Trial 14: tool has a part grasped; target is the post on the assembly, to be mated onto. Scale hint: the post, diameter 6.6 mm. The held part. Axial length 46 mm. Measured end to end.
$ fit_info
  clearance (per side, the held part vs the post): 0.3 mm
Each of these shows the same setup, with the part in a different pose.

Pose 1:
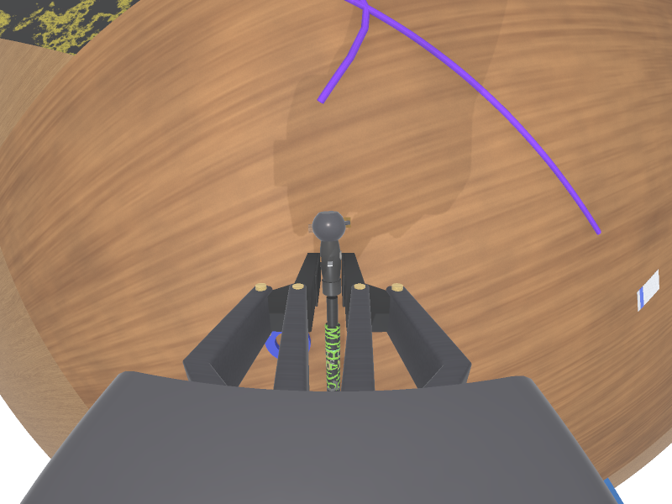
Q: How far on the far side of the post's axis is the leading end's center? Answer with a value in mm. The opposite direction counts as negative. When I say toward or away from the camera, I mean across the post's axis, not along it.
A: -0.2
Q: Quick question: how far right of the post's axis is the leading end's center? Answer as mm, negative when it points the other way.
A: 0.0
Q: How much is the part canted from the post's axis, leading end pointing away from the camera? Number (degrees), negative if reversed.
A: -1.5
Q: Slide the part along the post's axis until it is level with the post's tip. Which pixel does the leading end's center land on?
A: [332, 297]

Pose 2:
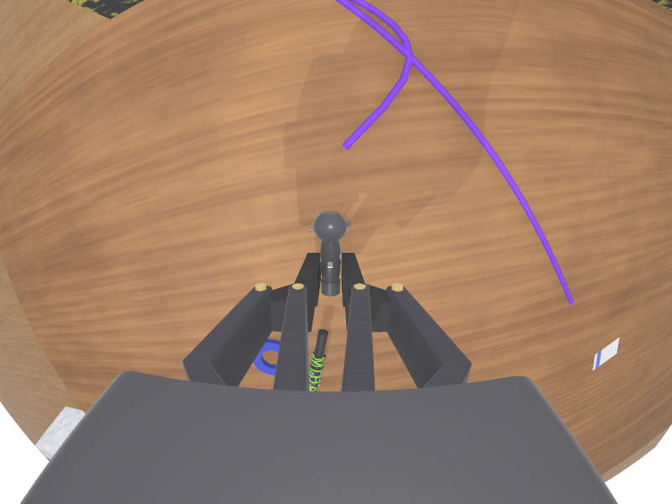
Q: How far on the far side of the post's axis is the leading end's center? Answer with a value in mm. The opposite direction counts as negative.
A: -4.0
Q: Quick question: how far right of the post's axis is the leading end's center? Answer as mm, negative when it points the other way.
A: -0.1
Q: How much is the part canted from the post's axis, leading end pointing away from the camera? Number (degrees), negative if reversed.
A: -1.6
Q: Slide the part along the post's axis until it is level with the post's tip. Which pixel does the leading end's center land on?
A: [322, 335]

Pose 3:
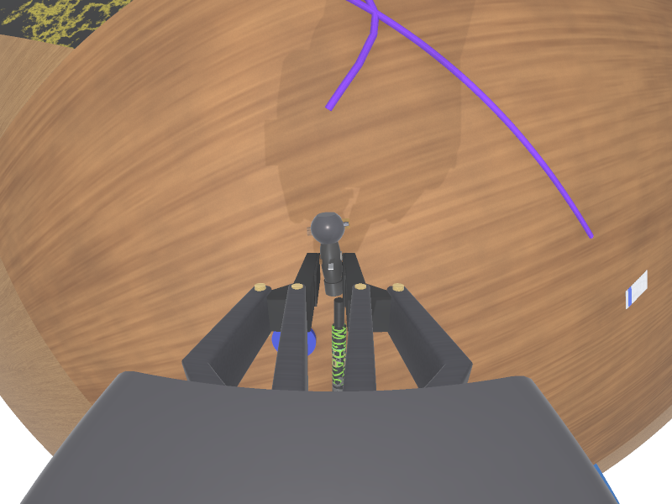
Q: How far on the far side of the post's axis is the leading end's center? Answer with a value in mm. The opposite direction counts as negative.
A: -5.3
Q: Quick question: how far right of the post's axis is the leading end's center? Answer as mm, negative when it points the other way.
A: -2.7
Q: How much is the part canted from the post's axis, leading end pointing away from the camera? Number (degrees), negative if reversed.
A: +0.7
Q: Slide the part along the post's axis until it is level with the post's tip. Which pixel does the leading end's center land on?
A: [334, 304]

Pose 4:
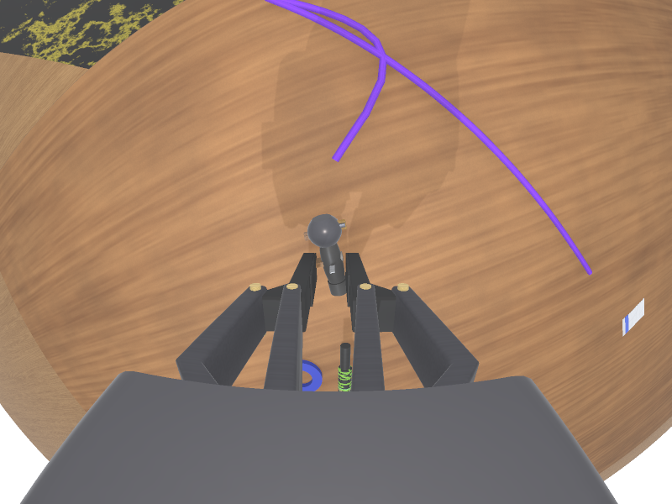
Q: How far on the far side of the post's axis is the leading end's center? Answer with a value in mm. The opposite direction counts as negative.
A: +1.6
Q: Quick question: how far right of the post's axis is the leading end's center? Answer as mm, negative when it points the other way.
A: -3.8
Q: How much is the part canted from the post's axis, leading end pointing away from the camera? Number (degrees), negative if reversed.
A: +8.3
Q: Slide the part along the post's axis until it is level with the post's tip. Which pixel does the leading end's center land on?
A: [339, 343]

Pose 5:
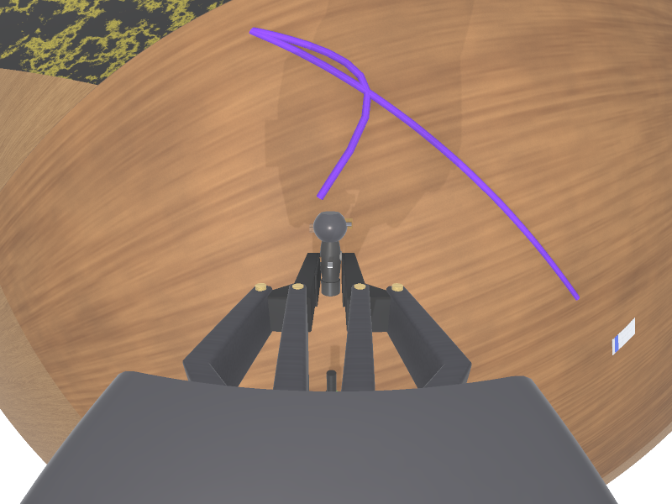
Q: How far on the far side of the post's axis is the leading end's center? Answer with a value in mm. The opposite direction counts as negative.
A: 0.0
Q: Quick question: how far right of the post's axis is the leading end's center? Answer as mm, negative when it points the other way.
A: 0.0
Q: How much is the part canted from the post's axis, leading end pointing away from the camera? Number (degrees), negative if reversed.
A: 0.0
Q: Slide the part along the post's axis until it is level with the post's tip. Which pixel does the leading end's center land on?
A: [331, 372]

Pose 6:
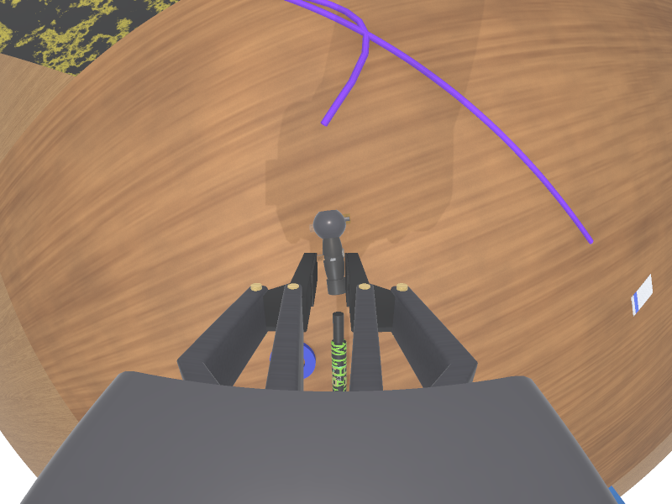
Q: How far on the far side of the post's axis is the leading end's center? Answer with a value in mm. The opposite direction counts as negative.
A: -3.1
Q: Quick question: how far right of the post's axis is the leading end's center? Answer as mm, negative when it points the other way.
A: -0.1
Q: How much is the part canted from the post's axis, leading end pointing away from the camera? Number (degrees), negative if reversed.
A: -6.6
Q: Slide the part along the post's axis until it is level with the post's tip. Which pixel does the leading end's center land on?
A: [338, 315]

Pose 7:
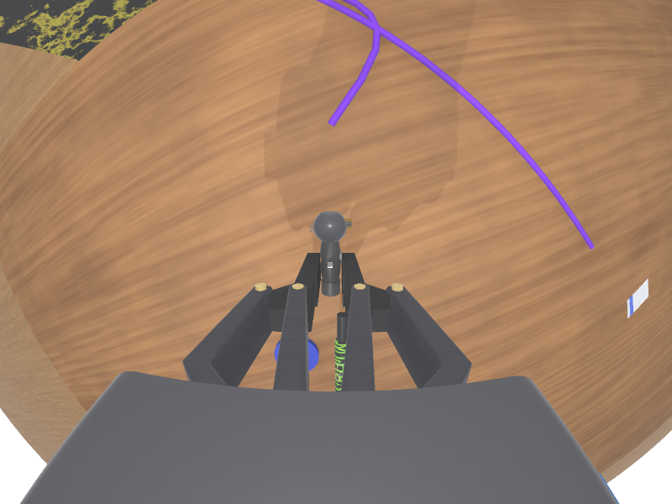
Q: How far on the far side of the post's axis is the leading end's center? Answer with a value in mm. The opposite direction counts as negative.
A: -3.2
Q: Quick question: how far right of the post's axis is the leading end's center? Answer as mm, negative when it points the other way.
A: -6.8
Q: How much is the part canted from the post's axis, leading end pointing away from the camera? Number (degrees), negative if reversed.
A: 0.0
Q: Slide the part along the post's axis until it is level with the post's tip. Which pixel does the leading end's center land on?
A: [331, 317]

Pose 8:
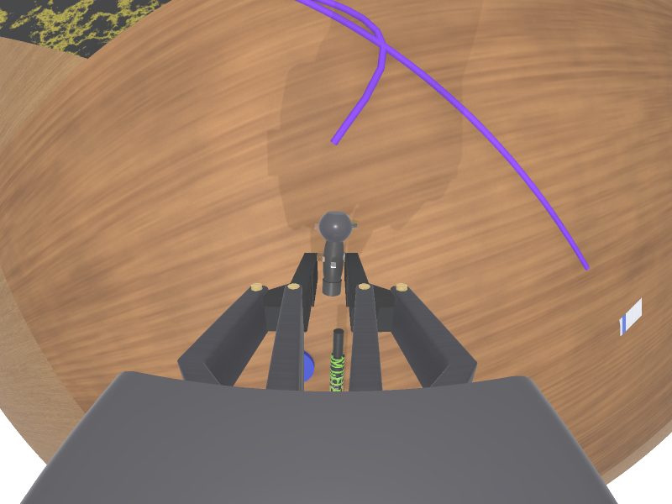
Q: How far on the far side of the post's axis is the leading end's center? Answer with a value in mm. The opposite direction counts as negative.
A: -2.5
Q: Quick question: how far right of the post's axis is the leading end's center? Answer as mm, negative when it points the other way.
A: -5.1
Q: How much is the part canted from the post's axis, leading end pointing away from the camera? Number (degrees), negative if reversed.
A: 0.0
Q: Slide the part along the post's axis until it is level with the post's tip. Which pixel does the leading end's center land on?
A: [330, 333]
